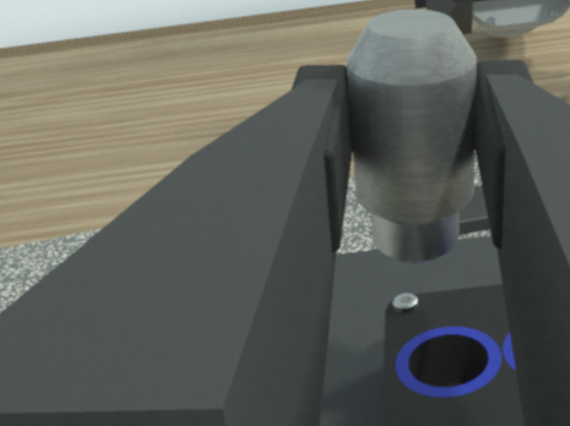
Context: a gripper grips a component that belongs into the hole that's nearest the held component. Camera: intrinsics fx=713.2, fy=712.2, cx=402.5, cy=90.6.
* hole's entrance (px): [448, 359]
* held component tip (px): [415, 244]
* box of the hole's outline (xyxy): [408, 334, 488, 387]
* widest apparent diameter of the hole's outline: 81 px
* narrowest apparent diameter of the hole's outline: 53 px
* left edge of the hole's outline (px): [408, 365]
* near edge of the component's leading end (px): [417, 263]
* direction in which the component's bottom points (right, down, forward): [0.03, 0.91, 0.42]
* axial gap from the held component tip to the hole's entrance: 30.9 mm
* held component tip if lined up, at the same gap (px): [432, 237]
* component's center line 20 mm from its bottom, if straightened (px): [403, 157]
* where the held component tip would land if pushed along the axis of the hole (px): [433, 367]
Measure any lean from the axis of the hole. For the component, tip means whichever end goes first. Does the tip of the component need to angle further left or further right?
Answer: Further right
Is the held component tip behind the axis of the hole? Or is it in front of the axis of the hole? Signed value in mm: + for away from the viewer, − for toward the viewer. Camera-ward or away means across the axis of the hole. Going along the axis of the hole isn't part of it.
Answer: -1.9
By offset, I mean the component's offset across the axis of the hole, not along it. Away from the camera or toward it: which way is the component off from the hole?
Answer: toward
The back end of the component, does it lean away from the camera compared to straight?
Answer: No
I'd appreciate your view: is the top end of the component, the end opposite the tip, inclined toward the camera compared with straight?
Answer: Yes
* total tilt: 10°
